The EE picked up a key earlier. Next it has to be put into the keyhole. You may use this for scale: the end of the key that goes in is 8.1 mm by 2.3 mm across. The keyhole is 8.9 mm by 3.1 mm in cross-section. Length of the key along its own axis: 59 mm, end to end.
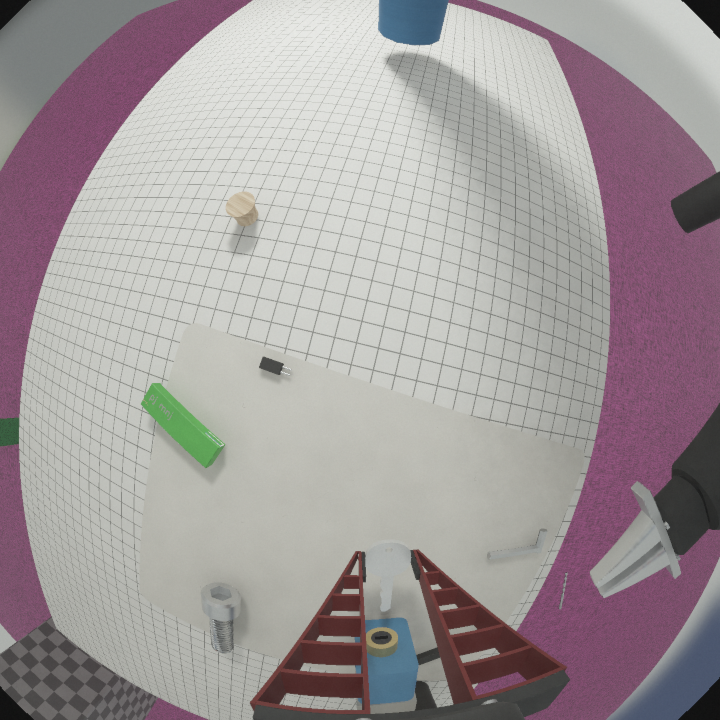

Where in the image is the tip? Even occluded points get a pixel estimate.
[383, 610]

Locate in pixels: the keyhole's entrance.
[381, 637]

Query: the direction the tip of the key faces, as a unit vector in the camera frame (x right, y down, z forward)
[-0.02, 1.00, 0.00]

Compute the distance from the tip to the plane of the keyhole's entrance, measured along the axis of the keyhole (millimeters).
30.0 mm

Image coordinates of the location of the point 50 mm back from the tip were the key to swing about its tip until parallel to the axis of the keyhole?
[383, 549]

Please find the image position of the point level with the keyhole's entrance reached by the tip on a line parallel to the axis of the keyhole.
[382, 638]

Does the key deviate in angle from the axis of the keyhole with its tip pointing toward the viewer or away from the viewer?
Away

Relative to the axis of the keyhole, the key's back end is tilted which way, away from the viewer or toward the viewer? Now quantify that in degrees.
Toward, 4.4°

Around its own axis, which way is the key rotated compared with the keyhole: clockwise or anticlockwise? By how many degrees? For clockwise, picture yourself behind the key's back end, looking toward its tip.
Unclear from this view: probably between 24.0° clockwise and 6.0° anticlockwise. A closer look or another angle would help.

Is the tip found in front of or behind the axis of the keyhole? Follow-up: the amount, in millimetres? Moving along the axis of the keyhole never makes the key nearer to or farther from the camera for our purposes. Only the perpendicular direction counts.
In front, 1.0 mm

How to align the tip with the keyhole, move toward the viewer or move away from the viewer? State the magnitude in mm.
Away, 1.0 mm

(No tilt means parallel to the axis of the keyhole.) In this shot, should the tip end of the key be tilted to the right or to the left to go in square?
It should be tilted to the right.
